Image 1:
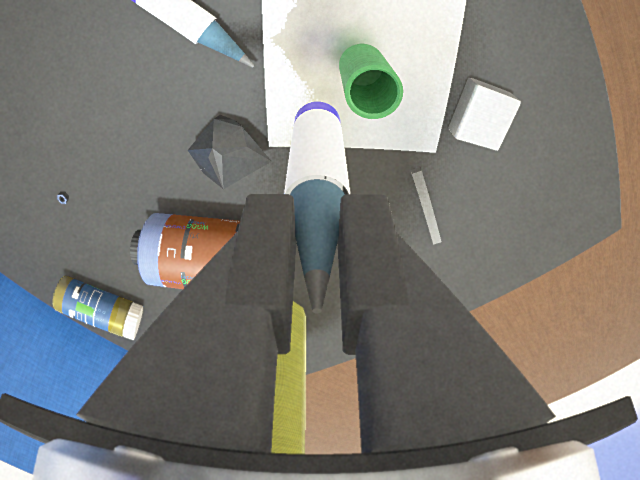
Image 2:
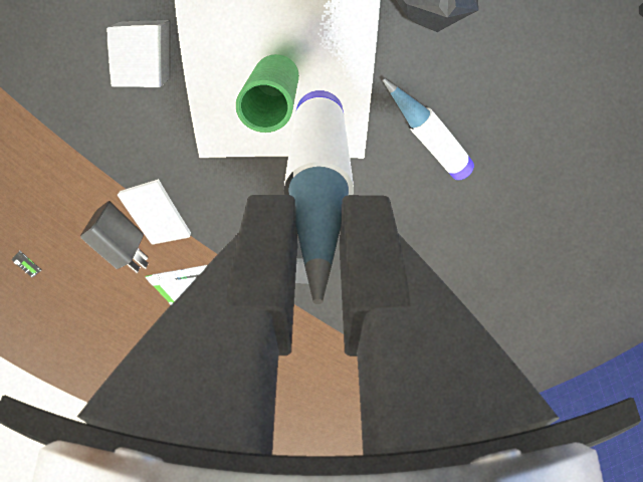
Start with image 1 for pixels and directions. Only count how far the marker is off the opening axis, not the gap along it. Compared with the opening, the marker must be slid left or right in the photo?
Right
